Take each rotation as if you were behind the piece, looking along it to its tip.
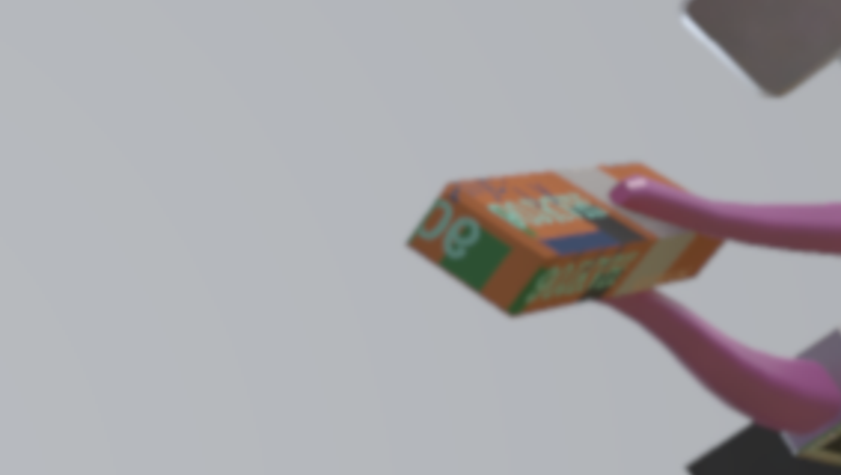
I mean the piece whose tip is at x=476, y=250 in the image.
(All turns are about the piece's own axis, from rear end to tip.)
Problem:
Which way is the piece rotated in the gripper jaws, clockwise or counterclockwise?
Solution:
clockwise

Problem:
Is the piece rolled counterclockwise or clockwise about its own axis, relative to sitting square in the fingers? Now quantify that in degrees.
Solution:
clockwise, 13.6 degrees
